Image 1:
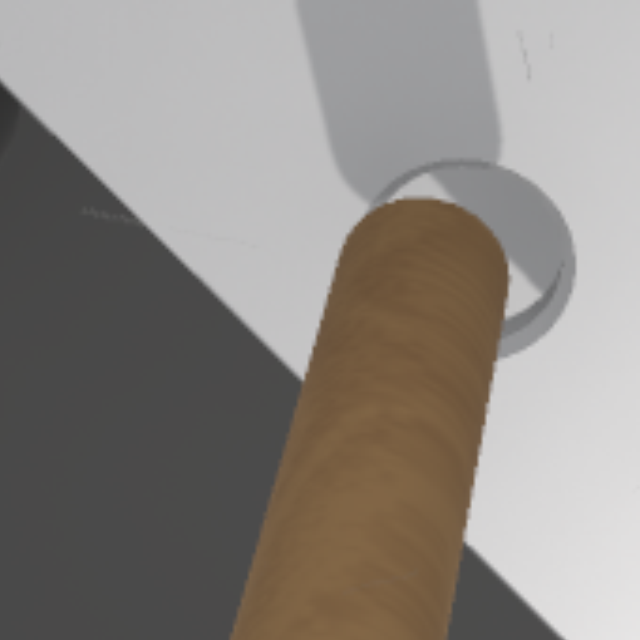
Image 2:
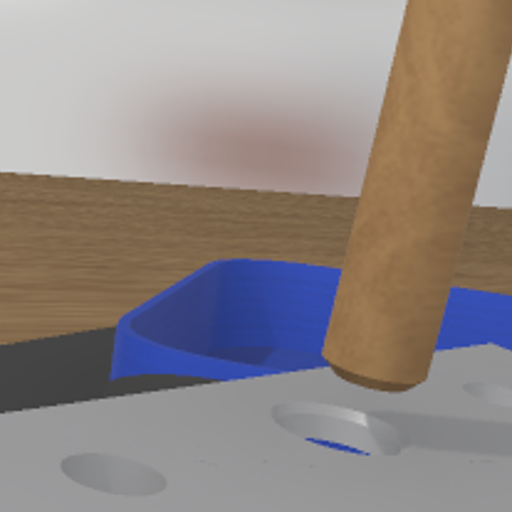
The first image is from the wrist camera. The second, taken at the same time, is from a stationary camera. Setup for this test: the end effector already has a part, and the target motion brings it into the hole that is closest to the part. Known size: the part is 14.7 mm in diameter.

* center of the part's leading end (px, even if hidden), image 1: (425, 266)
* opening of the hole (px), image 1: (464, 264)
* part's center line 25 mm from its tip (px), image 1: (390, 419)
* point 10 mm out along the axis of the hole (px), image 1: (452, 320)
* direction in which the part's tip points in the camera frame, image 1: [0.15, -0.66, 0.73]
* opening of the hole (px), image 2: (341, 427)
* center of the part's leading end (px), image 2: (371, 378)
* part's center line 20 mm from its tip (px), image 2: (406, 238)
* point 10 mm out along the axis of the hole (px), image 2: (358, 358)
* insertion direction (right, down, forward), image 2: [-0.22, 0.95, 0.21]
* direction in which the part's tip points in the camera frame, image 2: [-0.22, 0.95, 0.22]
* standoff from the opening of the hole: 7 mm
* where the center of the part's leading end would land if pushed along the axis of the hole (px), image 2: (359, 424)
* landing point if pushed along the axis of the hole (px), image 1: (434, 229)

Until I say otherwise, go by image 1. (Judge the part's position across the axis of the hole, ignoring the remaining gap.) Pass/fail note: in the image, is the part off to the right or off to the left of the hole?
Off to the left

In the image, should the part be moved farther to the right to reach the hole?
Yes

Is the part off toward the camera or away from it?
toward

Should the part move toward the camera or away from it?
away

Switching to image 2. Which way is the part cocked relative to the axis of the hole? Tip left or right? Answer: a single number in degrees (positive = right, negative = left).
-0.1
